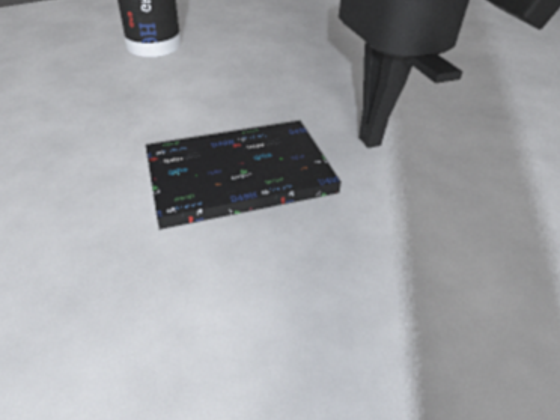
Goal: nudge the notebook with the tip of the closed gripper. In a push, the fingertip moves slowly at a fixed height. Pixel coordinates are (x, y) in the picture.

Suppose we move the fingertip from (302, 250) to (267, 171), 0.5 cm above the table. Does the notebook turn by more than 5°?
Yes
